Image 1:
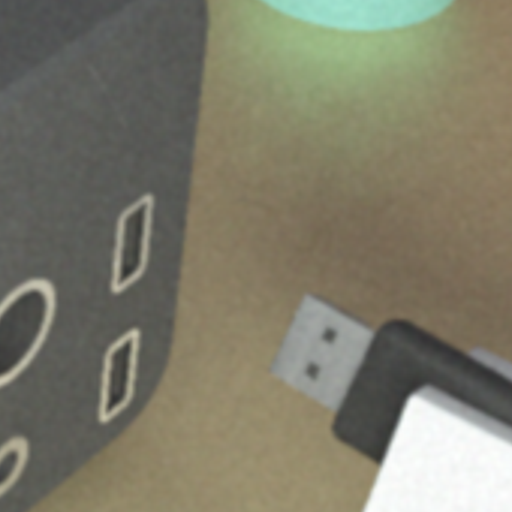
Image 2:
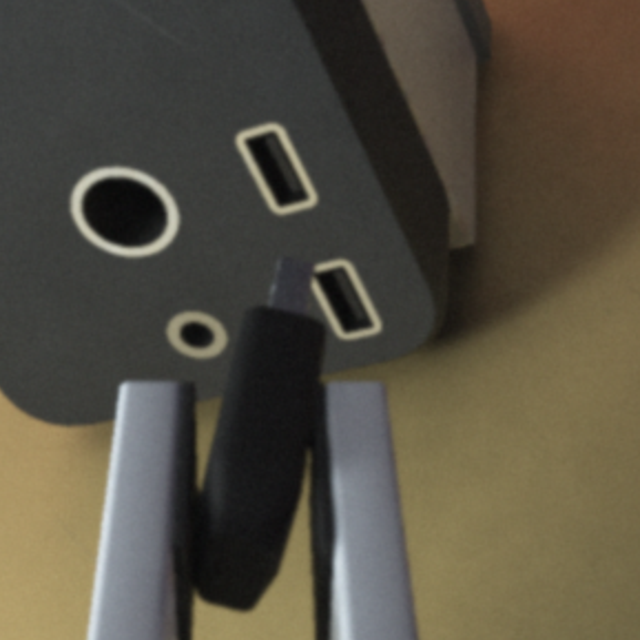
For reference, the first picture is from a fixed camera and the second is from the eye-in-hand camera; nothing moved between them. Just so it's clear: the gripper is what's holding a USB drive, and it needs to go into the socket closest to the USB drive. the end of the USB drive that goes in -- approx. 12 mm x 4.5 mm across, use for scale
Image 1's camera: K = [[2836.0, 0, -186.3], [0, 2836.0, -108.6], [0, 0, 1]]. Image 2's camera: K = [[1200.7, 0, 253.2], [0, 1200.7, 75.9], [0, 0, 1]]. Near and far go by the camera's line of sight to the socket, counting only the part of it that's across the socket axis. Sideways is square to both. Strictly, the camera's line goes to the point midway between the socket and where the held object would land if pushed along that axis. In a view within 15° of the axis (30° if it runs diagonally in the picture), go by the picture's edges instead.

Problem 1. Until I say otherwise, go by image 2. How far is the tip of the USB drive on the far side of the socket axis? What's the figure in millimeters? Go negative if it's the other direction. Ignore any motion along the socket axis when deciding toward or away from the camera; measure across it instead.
0.3
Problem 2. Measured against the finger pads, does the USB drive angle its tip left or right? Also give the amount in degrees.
9° right
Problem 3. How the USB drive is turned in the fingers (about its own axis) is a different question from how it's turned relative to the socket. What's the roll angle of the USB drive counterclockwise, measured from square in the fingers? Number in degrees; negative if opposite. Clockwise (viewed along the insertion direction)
-10
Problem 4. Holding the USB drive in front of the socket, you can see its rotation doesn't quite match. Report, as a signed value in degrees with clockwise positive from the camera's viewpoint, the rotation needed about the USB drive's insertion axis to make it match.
-34 degrees
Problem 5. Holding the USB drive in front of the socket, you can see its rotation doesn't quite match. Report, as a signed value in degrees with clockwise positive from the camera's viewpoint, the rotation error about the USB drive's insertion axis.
+34 degrees
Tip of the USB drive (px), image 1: (293, 332)
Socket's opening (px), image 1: (132, 243)
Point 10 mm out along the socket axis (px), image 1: (190, 278)
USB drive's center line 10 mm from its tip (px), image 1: (355, 369)
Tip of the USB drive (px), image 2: (289, 294)
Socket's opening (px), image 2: (277, 169)
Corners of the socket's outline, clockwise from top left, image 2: (242, 138), (275, 128), (311, 199), (278, 208)
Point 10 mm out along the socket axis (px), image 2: (266, 212)
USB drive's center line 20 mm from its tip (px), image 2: (264, 414)
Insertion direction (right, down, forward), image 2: [0.16, -0.51, 0.85]
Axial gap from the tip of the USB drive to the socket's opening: 24.5 mm
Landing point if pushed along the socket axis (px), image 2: (312, 179)
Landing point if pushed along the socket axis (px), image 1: (149, 246)
